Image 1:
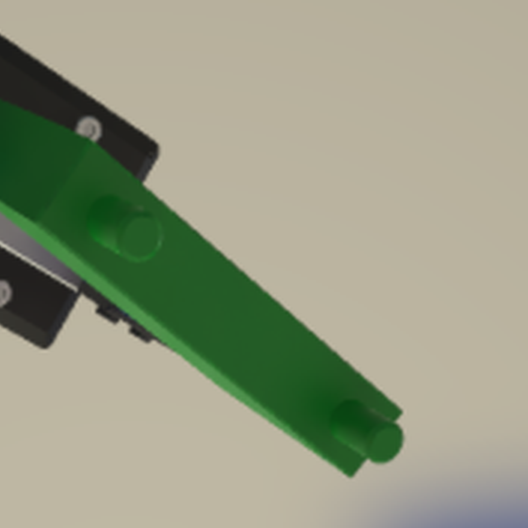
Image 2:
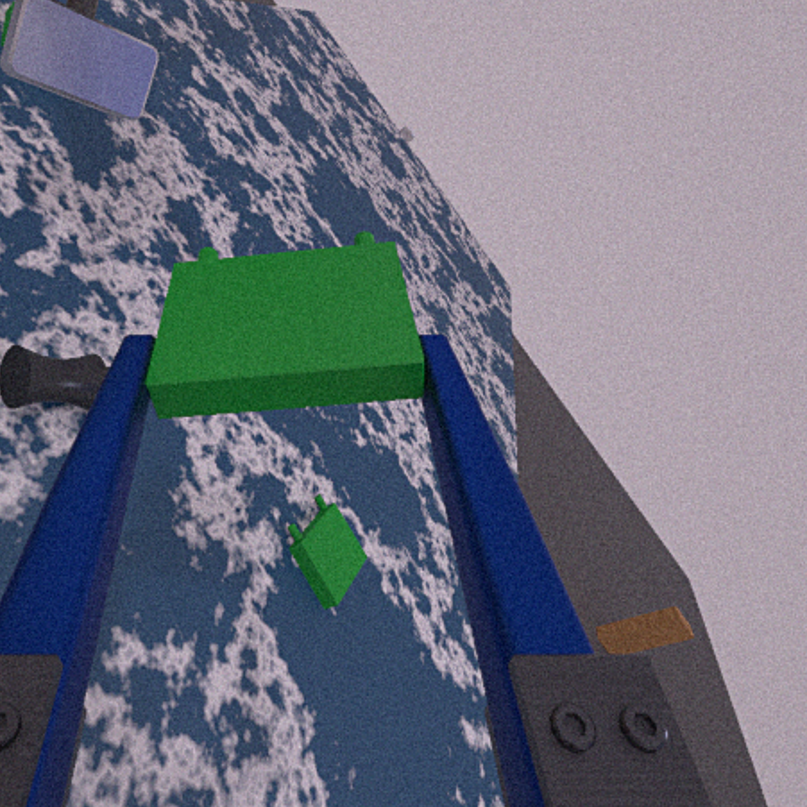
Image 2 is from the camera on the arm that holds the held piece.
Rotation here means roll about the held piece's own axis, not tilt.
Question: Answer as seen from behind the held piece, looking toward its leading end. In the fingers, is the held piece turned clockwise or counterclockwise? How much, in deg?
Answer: counterclockwise, 7°
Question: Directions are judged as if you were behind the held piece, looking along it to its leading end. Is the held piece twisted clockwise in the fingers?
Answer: no
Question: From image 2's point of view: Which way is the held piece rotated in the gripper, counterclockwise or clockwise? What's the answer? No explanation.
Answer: counterclockwise
